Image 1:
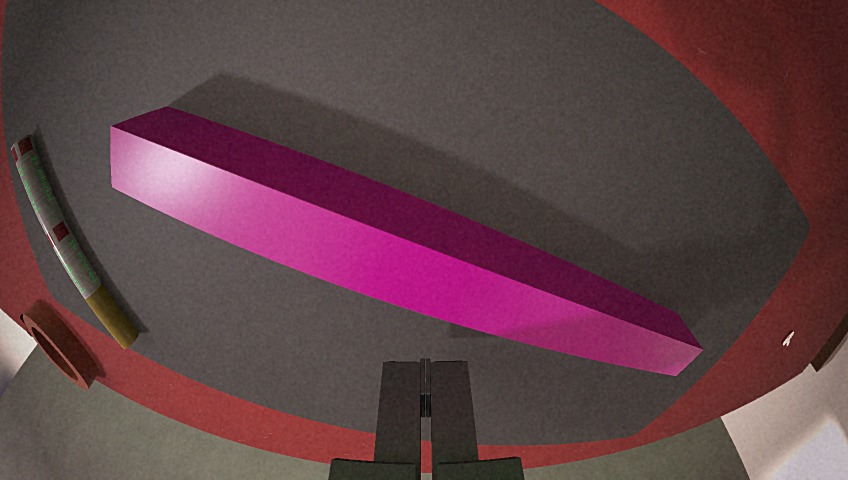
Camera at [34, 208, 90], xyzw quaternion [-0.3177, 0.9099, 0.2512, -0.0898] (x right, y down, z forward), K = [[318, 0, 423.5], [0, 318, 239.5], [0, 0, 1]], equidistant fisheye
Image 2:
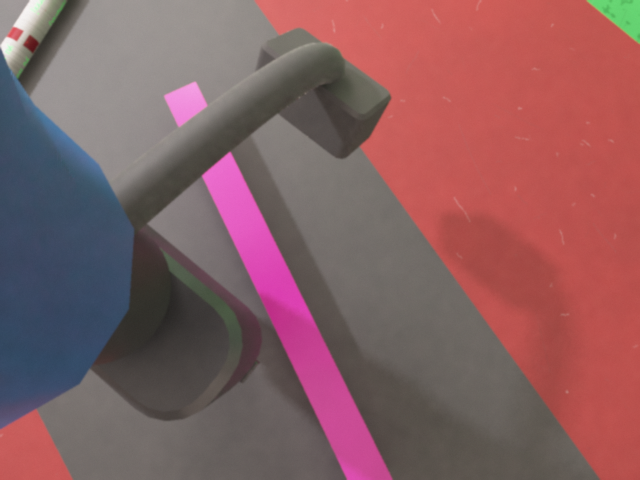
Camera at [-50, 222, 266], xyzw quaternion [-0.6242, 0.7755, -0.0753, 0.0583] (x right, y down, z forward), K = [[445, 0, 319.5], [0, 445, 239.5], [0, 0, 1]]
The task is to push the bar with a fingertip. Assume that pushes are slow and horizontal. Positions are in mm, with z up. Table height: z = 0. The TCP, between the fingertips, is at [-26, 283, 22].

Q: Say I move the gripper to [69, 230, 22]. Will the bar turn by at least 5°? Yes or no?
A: Yes
